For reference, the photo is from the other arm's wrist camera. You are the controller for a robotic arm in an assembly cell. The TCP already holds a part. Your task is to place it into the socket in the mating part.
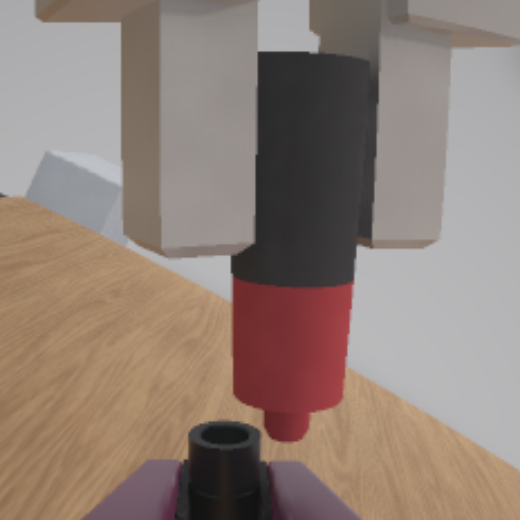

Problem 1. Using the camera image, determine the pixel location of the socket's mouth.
x=224, y=434
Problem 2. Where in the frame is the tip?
x=285, y=435
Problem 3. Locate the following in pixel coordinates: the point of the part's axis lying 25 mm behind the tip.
x=292, y=277
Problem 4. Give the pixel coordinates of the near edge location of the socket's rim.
x=223, y=443
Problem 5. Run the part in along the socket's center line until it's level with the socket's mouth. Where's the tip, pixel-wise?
x=285, y=436
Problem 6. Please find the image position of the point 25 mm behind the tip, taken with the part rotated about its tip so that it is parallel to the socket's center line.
x=292, y=277
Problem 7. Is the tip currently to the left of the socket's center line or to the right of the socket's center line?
right
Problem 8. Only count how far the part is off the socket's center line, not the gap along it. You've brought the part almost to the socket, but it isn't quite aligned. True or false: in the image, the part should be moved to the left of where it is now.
True
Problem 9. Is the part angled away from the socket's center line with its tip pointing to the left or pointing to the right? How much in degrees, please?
0°
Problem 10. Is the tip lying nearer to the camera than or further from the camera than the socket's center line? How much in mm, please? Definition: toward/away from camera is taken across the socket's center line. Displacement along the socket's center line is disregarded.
0.1 mm nearer
